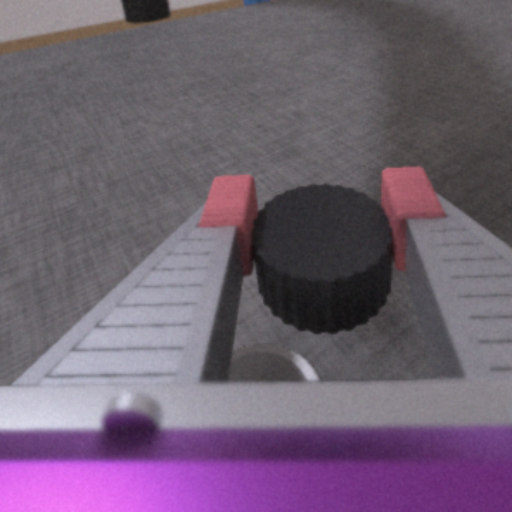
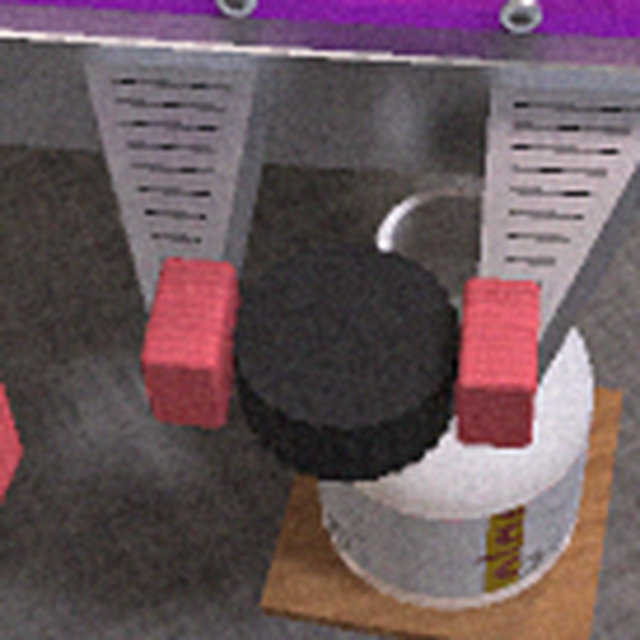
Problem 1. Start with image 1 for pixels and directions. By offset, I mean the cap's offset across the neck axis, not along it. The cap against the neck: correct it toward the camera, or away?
toward the camera
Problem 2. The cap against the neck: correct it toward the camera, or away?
toward the camera
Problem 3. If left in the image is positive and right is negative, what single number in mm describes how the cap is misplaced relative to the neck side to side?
-12.8 mm
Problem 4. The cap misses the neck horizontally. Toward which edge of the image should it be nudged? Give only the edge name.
left
